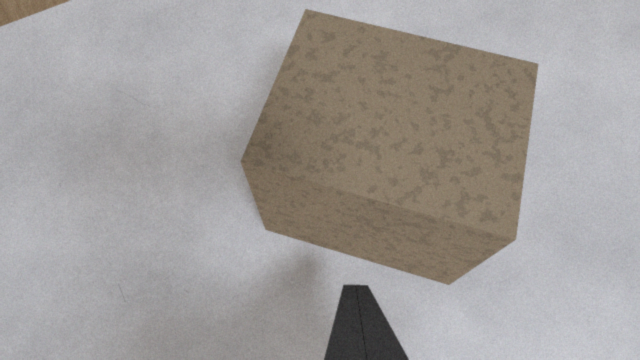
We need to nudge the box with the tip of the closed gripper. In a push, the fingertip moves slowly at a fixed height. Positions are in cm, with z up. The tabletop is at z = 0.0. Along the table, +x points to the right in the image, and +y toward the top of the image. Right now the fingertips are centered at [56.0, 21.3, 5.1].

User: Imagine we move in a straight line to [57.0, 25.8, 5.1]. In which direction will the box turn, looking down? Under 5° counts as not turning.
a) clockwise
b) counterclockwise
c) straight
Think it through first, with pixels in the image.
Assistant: The push goes from [354, 296] to [381, 159].
In the image, it goes mostly up.
The center of mass is at [383, 158]. Projected to the push's height, it's at [390, 135].
The push's line passes through the center of mass.
Pushing up, through the center of mass, slides it with almost no turn.
Answer: c

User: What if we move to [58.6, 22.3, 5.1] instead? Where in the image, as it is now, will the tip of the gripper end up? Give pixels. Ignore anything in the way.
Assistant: [441, 261]

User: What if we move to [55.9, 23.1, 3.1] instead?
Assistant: [347, 253]

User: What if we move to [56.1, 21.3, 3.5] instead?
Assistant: [353, 303]
